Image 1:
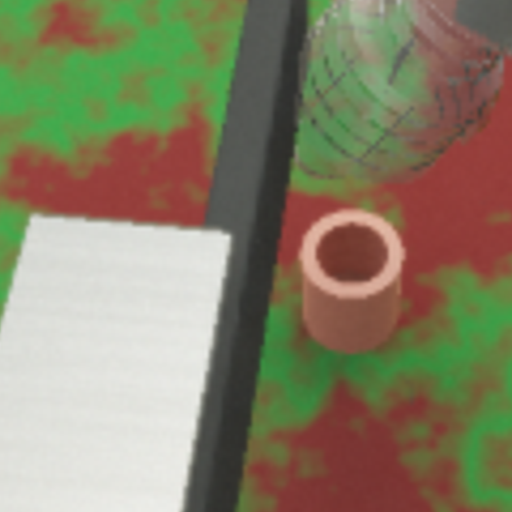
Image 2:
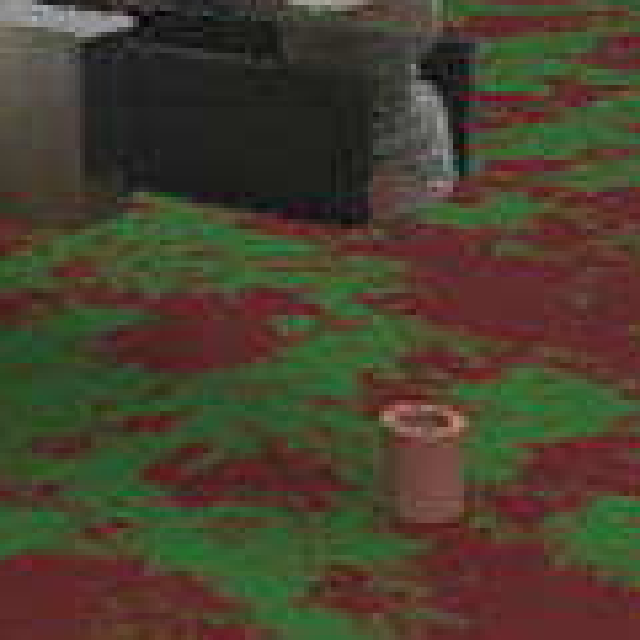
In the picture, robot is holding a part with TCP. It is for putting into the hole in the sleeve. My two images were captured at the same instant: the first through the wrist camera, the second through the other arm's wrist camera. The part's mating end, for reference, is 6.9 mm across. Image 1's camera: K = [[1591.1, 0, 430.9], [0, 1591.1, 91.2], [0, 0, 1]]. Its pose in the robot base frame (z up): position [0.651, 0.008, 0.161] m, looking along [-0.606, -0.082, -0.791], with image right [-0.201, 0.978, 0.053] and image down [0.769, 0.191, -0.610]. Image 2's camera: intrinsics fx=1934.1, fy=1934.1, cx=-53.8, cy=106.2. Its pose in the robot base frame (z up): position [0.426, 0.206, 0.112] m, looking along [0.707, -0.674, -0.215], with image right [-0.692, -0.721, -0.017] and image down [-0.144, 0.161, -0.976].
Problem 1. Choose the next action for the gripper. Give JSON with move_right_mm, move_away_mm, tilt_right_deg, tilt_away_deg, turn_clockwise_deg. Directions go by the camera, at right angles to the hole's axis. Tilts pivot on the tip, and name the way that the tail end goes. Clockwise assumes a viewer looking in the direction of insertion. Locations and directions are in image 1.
{"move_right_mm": 4.0, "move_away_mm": 4.7, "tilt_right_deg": -27, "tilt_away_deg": 2, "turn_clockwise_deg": 0}
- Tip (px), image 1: (313,159)
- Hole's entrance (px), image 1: (352,253)
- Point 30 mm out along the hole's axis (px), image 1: (356,84)
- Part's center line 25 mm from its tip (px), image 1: (447,16)
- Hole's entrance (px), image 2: (422,419)
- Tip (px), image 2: (406,235)
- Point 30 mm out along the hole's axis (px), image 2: (431,207)
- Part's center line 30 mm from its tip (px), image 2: (367,59)
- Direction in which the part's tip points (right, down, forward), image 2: [0.29, 0.79, 0.54]
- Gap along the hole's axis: 24.4 mm
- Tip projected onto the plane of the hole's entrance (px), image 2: (400,404)
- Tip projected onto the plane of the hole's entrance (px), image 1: (314,290)
